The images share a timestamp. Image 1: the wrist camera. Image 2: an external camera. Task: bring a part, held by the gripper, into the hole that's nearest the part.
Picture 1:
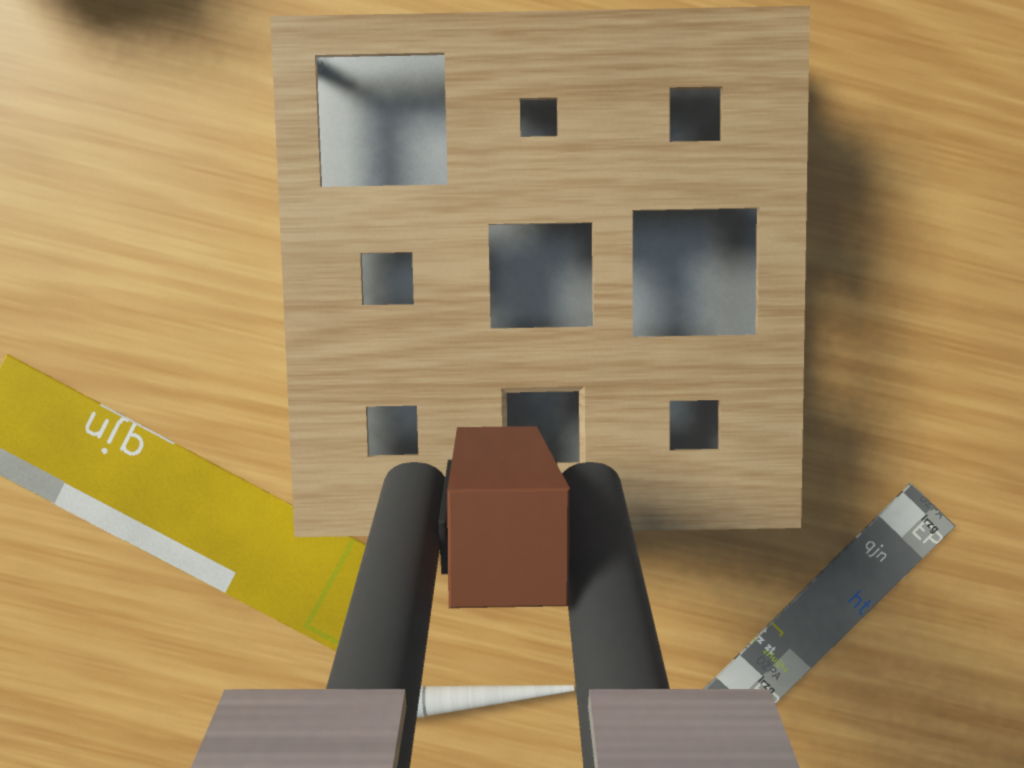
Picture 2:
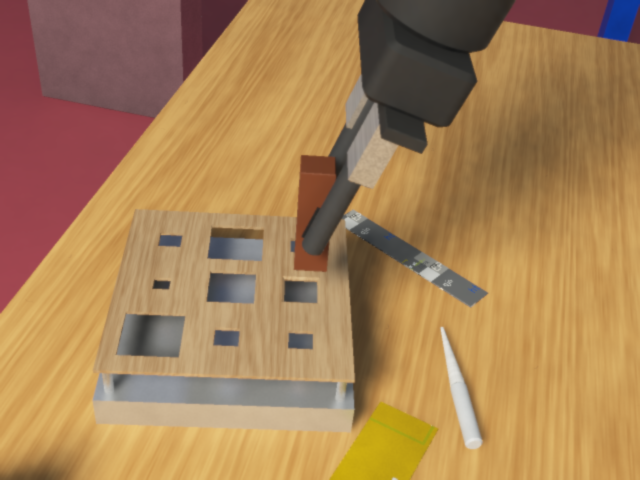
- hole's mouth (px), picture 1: (543, 428)
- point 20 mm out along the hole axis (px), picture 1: (547, 441)
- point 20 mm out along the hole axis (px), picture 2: (303, 263)
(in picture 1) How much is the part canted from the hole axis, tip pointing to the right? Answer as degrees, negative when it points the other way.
-3
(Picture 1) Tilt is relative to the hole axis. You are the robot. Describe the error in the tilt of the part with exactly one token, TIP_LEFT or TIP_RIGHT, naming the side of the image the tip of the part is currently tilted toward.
TIP_LEFT
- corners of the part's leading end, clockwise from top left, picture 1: (457, 426), (536, 426), (536, 503), (457, 504)
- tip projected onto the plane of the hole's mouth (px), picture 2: (306, 303)
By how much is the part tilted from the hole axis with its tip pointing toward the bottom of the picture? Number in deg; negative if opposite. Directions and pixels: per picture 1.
0
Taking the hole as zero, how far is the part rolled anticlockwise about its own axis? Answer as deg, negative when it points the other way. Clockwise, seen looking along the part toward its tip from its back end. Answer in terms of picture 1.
-1
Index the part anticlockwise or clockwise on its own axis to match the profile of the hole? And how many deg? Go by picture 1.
1° anticlockwise
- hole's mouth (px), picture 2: (301, 289)
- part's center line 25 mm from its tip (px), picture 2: (313, 223)
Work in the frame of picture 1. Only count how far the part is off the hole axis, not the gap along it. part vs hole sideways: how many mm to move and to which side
11.7 mm, right
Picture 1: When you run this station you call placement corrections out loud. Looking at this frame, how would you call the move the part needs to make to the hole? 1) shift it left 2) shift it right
2
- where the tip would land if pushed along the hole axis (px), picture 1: (499, 441)
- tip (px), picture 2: (310, 261)
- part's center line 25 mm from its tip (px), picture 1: (500, 491)
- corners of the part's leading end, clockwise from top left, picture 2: (294, 250), (326, 252), (326, 272), (293, 270)
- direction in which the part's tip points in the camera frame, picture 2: [-0.07, 0.80, 0.60]
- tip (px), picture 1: (496, 465)
